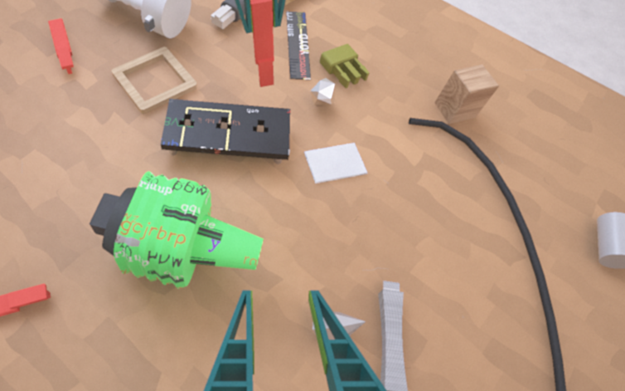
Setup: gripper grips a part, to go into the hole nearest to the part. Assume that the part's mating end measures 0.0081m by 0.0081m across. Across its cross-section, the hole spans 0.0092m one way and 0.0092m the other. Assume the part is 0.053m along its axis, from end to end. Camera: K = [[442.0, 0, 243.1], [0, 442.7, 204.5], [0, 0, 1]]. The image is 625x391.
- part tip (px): (265, 81)
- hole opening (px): (260, 125)
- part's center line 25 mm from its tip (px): (263, 46)
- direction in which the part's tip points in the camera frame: [0.09, 0.50, 0.86]

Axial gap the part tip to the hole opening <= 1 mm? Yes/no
no
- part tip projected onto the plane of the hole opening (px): (261, 115)

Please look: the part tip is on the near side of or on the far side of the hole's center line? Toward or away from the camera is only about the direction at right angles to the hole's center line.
far side

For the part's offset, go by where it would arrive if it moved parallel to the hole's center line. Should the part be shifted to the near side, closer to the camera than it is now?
Yes

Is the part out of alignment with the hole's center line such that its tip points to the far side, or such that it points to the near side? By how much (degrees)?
0 deg

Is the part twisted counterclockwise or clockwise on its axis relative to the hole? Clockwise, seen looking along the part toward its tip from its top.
counterclockwise

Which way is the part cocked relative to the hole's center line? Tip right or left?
right
